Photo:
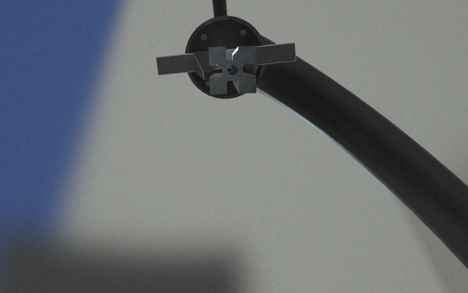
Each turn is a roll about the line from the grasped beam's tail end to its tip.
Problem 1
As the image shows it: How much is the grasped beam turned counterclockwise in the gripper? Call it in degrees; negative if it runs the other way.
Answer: -4
